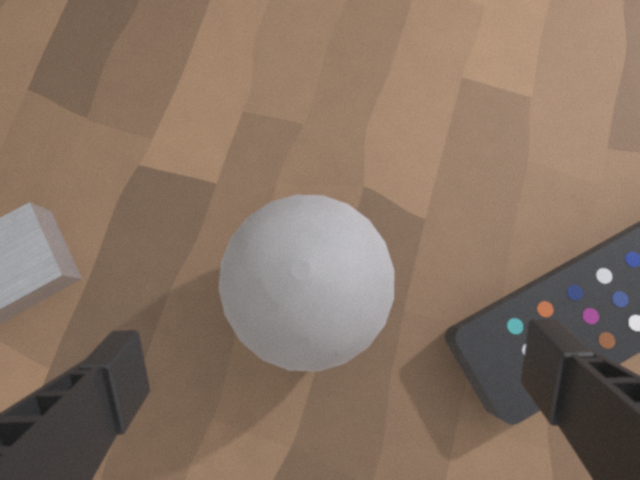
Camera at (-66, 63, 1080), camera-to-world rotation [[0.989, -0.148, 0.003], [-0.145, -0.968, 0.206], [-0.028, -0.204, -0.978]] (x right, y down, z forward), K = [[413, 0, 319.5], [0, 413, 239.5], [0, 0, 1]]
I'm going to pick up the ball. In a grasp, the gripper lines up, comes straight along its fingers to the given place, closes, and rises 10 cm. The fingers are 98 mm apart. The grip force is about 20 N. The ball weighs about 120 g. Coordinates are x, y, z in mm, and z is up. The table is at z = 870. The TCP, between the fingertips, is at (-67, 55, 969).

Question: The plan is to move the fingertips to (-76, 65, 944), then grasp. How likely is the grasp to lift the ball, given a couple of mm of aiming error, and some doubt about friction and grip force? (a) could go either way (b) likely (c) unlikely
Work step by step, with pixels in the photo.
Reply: Open fingertips: (149, 328) and (451, 320)
Their height above the table: 74 mm
Way in: clear.
Between the pads: nothing. They close 6 mm short of it.
Answer: c
